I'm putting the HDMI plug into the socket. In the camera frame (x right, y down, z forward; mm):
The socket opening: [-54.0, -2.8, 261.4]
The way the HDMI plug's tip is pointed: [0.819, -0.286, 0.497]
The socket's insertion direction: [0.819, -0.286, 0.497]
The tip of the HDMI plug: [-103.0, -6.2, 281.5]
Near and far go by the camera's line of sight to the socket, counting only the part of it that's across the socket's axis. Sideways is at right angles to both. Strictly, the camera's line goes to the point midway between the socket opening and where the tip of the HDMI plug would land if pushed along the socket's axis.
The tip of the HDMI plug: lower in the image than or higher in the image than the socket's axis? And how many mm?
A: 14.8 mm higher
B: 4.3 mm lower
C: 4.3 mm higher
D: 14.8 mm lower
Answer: A

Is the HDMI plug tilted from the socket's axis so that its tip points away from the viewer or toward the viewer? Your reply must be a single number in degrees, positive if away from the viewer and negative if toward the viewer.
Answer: 0.0

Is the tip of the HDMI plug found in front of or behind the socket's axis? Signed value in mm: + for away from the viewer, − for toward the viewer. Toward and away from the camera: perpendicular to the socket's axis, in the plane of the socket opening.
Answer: 41.8
